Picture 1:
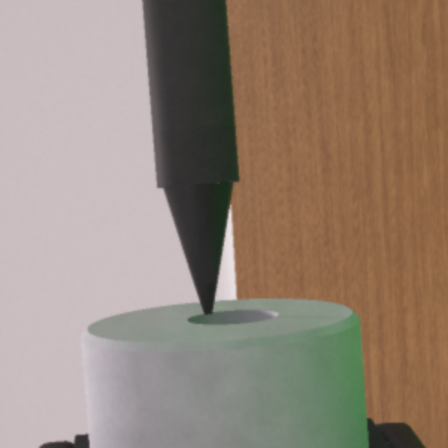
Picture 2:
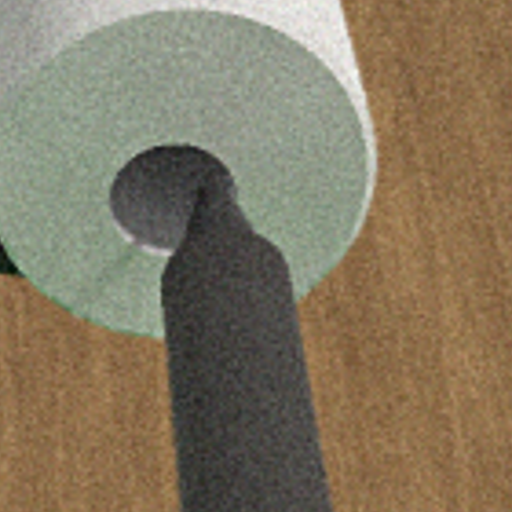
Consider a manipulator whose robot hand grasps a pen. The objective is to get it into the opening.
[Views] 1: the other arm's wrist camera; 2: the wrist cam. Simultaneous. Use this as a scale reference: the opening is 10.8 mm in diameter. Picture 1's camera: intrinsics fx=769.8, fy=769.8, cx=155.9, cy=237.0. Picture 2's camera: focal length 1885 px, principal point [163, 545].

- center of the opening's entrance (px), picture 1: [232, 316]
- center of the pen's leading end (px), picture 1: [208, 314]
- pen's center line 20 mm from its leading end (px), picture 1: [195, 150]
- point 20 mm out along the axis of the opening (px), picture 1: [219, 148]
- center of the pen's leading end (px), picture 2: [210, 177]
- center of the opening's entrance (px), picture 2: [173, 201]
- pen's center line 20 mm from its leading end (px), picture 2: [229, 315]
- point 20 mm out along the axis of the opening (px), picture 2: [187, 341]
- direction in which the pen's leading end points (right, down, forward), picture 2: [-0.05, -0.67, 0.74]
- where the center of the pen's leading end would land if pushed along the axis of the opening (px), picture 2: [210, 176]
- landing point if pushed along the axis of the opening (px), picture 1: [208, 315]

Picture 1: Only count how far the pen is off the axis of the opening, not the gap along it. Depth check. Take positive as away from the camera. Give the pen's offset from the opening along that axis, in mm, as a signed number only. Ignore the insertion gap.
+2.6

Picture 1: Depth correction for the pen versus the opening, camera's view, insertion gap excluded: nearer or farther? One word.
nearer

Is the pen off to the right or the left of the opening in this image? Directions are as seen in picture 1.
The left

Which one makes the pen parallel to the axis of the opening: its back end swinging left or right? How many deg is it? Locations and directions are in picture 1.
0°

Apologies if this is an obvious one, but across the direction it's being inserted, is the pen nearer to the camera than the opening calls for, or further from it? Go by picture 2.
nearer

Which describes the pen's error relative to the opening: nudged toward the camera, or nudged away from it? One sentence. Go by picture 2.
It's nudged toward the camera.
